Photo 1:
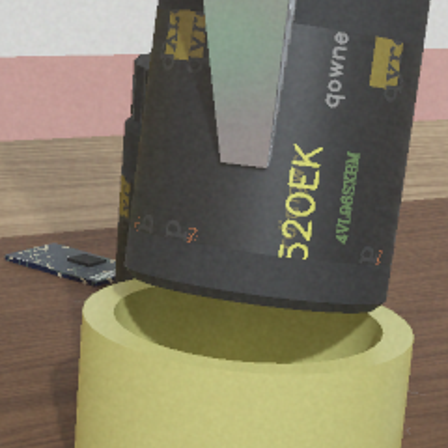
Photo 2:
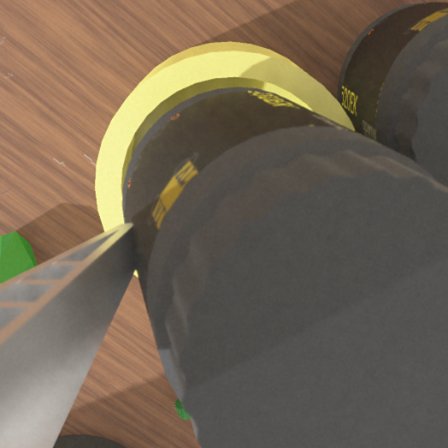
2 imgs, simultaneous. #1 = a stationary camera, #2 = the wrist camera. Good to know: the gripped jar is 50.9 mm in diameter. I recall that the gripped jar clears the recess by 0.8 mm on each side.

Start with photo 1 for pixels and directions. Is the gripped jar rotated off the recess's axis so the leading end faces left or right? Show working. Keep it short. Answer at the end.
Leading end at (254, 292)
30 mm back along its center line: (275, 136)
If it were straight, that would be at (267, 139)
The difference has a component of 7.9 px right
At about 5.29 px/mm, that's 7.9 / 5.29 = 1.5 mm
Its tail end leans asin(1.5 / 30) = 3° that way, so its leading end points left
Final answer: left

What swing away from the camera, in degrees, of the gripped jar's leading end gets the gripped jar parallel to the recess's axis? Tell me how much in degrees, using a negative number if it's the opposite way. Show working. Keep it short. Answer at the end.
If it were straight, the gripped jar would be seen about 74° from end-on
It's seen about 85° from end-on
Its tail end leans 85 - 74 = 11° farther from the camera, so its leading end points closer to the camera
Final answer: 11
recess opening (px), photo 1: (248, 319)
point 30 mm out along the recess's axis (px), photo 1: (261, 168)
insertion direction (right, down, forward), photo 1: [-0.09, 0.94, 0.32]
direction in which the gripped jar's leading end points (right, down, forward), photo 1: [-0.14, 0.98, 0.14]
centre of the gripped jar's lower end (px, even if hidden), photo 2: (234, 195)
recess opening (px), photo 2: (233, 187)
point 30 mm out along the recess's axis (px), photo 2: (238, 226)
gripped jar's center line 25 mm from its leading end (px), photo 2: (262, 229)
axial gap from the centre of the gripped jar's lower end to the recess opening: 5.6 mm
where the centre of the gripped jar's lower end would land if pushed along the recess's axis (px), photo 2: (233, 189)
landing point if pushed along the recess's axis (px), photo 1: (251, 320)

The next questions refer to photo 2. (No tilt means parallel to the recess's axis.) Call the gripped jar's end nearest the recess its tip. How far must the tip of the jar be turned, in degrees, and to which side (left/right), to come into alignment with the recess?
11 degrees, right

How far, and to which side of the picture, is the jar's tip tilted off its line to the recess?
11° to the left
